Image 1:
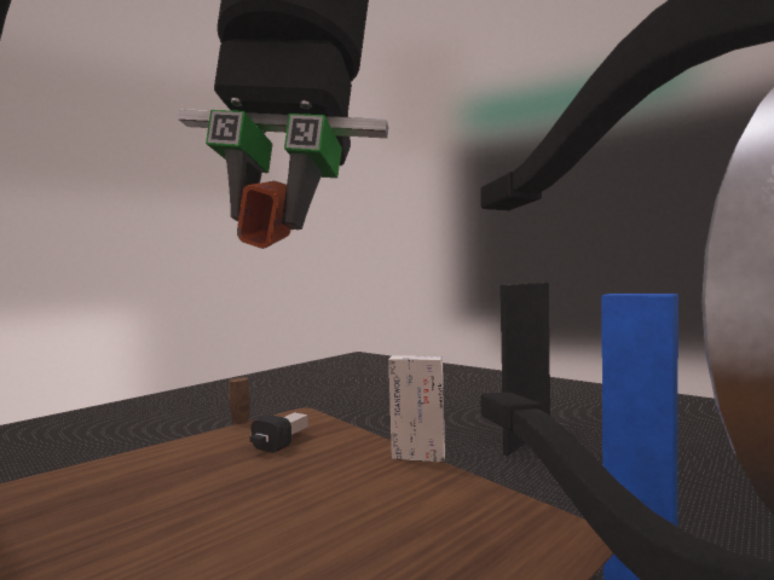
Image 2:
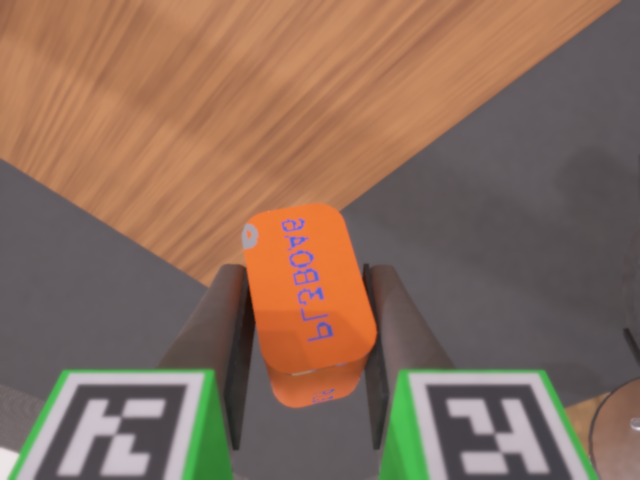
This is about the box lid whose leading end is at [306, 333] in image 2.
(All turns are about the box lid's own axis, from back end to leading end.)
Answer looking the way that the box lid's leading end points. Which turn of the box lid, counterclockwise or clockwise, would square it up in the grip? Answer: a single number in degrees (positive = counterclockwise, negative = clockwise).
-13
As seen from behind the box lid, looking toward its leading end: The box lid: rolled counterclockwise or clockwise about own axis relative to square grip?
counterclockwise
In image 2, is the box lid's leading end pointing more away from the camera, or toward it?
away
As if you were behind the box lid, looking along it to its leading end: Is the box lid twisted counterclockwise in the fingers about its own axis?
yes
